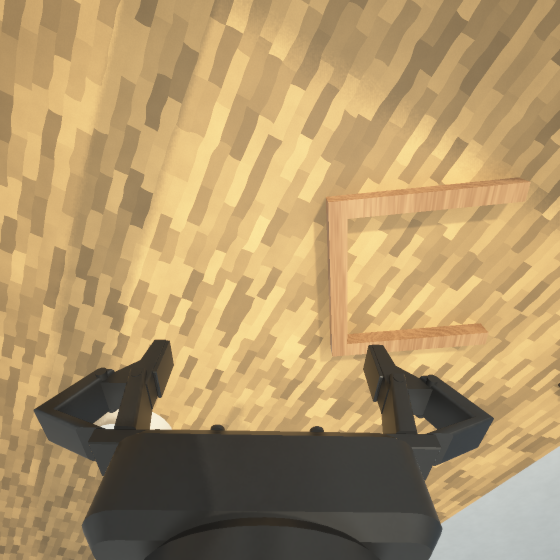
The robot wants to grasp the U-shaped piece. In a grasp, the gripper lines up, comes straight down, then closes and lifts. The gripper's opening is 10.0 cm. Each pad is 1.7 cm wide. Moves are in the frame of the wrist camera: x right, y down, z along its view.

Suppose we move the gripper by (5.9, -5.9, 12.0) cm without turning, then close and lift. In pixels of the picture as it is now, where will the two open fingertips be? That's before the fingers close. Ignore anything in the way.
(284, 255) and (397, 258)

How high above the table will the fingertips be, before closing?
1.0 cm

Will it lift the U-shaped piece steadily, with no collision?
Yes.
